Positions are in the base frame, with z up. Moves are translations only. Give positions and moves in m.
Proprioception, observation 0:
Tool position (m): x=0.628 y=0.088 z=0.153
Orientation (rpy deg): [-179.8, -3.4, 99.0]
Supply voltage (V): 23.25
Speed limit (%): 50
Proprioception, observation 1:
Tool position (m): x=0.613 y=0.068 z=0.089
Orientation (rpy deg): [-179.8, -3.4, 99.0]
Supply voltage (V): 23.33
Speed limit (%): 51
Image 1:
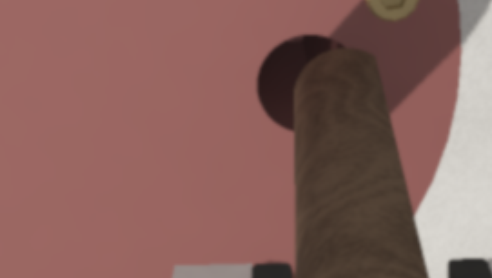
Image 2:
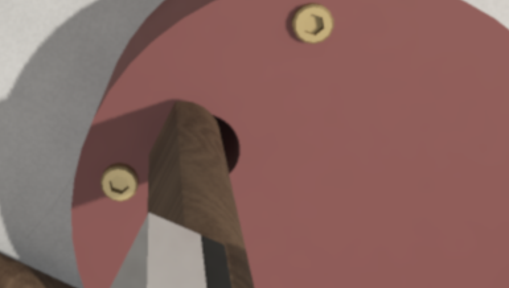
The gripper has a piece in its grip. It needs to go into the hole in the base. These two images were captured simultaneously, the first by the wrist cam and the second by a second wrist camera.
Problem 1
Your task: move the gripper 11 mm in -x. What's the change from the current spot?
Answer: x=-0.011 y=0.000 z=0.000
